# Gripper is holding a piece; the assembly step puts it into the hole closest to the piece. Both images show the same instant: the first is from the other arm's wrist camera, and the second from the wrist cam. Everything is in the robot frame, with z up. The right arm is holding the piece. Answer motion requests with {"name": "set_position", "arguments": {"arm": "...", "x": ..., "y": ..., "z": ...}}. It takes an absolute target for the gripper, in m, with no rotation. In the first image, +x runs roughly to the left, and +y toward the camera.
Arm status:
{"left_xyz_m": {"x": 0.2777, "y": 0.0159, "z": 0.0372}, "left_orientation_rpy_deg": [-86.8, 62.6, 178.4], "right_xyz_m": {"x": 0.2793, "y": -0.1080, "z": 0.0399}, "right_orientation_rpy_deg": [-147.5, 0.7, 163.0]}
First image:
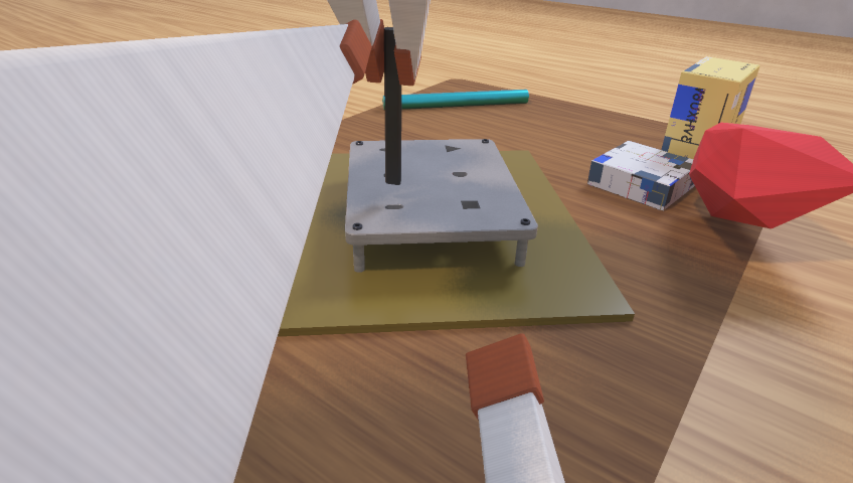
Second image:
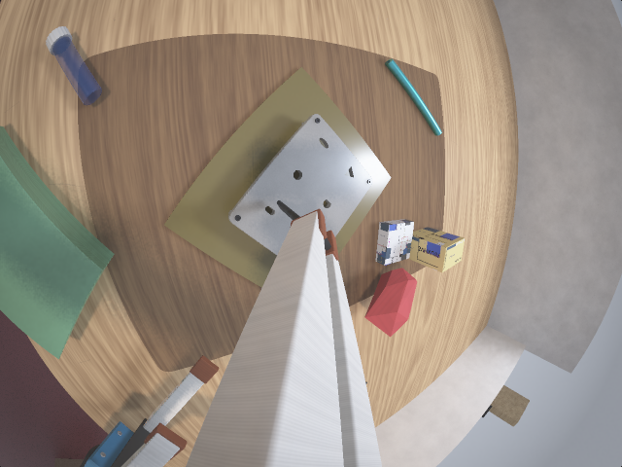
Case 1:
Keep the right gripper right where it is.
{"name": "set_position", "arguments": {"arm": "right", "x": 0.2793, "y": -0.1080, "z": 0.0399}}
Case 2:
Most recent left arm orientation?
[-86.8, 62.6, 178.4]
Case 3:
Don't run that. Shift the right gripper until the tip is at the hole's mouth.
{"name": "set_position", "arguments": {"arm": "right", "x": 0.2794, "y": -0.1009, "z": 0.0309}}
